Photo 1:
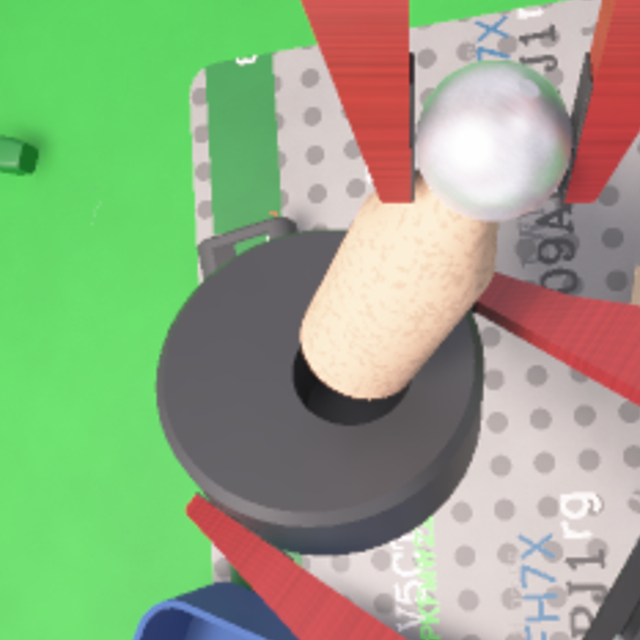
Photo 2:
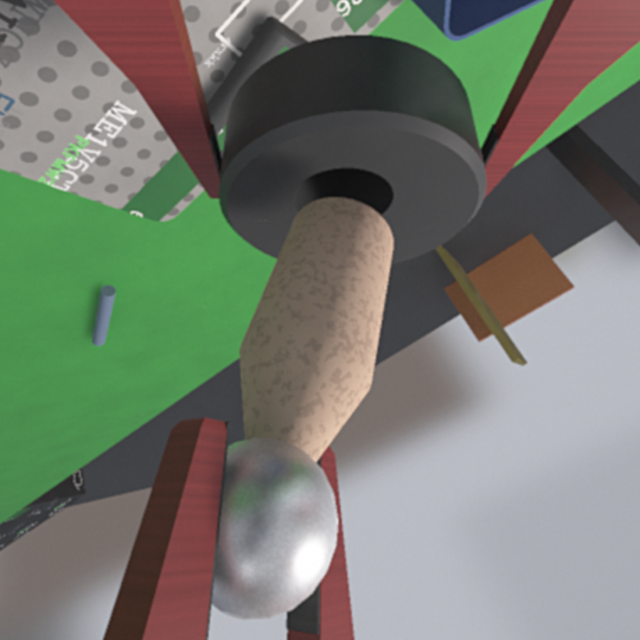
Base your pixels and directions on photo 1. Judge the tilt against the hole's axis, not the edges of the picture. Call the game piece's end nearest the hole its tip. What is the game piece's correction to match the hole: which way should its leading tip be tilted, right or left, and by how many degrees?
Right, 22 degrees
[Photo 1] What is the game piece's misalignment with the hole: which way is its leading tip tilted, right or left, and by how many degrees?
Left, 22 degrees
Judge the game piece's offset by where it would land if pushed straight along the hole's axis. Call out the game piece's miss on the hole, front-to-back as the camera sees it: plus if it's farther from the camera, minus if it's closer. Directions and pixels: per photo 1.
-1.5 mm
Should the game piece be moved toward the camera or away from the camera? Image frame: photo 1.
away from the camera
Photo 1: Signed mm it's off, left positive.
-2.8 mm
